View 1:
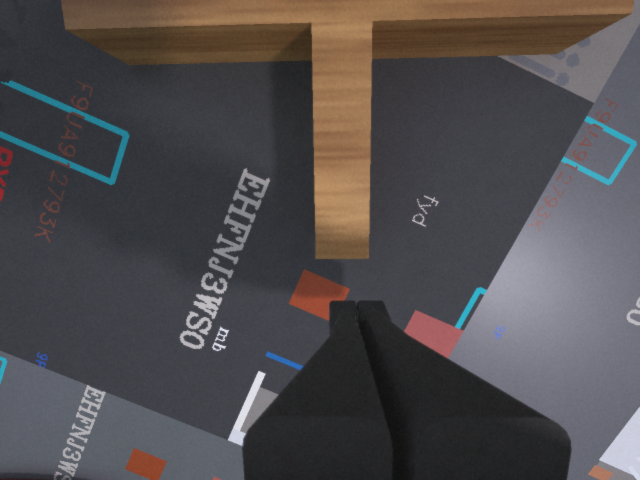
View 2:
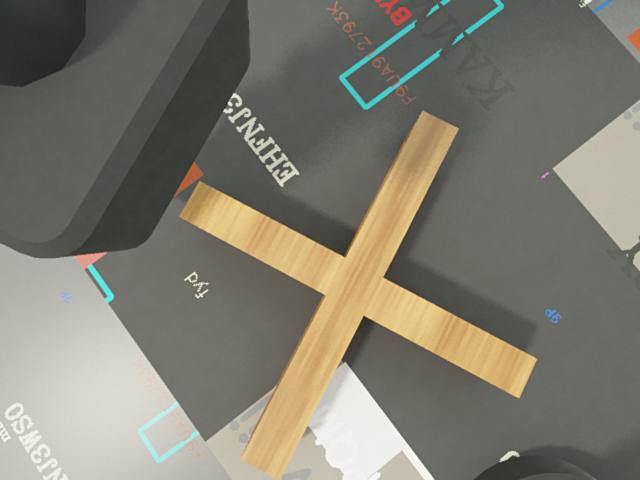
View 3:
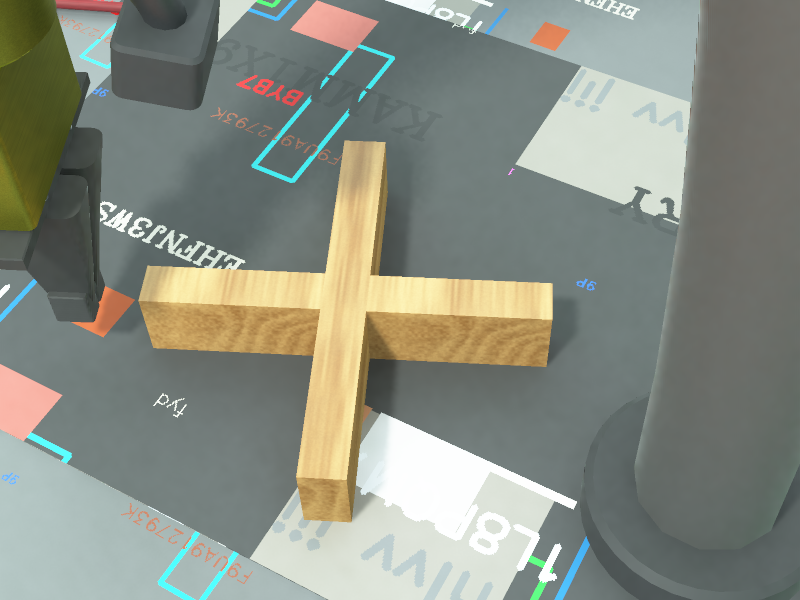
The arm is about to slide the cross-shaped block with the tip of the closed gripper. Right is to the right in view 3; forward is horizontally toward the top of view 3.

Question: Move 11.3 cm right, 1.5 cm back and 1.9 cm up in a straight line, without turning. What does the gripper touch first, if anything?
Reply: The cross-shaped block
